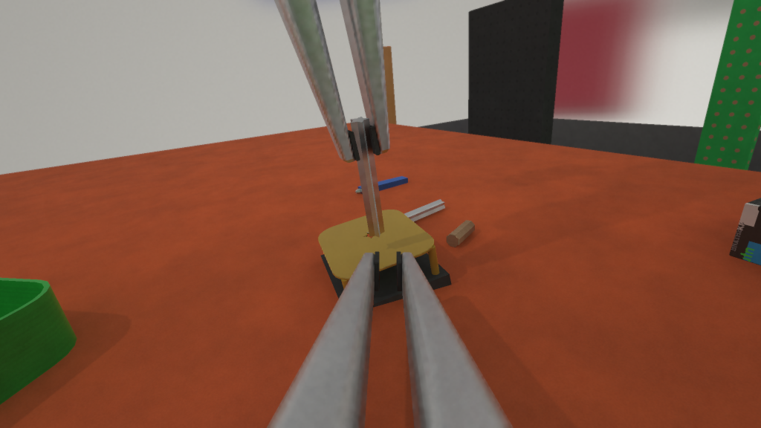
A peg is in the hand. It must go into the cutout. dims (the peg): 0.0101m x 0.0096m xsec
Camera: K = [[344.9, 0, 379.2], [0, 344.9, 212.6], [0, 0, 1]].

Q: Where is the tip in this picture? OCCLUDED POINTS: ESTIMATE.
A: (376, 233)

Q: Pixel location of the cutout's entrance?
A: (371, 234)

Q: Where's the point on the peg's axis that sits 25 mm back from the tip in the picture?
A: (370, 198)

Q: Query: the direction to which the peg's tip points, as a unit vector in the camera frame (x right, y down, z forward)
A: [0.12, 0.84, 0.53]

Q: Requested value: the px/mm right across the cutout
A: 1.4

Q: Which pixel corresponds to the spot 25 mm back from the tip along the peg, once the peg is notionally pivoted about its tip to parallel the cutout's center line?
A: (367, 196)

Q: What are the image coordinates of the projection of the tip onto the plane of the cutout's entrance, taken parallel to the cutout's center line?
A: (380, 251)

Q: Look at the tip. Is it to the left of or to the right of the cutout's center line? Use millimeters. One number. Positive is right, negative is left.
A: +3

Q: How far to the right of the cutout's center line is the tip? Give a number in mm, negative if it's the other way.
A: +3

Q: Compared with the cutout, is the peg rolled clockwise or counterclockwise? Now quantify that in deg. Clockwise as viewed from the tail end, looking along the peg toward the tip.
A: Unclear from this view: probably between 9° counterclockwise and 38° counterclockwise. A closer look or another angle would help.

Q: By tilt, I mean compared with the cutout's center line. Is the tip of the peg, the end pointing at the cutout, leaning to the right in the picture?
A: No

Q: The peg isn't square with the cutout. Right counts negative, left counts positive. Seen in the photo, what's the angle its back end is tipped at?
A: -3°

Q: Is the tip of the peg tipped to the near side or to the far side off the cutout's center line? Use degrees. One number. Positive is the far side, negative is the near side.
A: +9

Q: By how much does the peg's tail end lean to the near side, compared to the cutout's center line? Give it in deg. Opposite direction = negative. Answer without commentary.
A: +9

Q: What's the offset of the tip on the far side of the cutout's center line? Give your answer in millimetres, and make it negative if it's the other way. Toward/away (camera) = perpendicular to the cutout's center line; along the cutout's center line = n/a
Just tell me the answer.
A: -27

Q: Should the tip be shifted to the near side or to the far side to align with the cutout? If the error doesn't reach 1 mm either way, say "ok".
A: far side

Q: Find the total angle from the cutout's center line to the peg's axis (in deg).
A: 10
